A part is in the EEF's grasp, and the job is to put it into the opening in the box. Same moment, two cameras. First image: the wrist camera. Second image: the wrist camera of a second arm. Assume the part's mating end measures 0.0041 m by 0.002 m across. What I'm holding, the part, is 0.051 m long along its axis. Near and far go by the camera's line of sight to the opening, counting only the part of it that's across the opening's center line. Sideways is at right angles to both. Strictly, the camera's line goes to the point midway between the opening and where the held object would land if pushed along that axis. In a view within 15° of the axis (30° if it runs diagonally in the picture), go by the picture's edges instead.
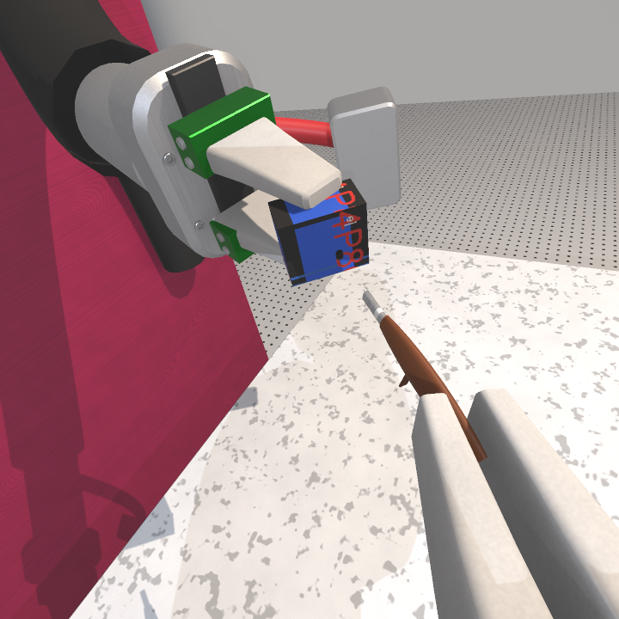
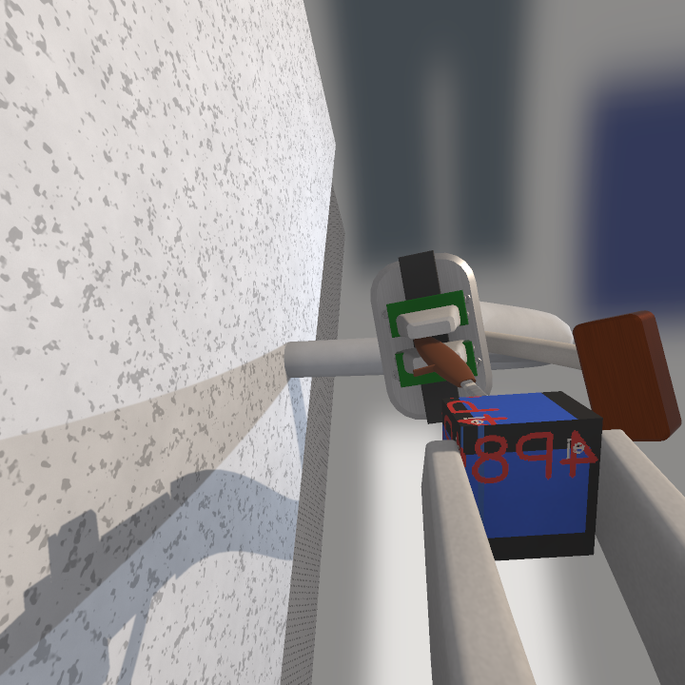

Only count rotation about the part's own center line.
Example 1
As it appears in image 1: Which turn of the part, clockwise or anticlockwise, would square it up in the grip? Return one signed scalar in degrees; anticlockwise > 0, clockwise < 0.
4
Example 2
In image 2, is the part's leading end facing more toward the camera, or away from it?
toward
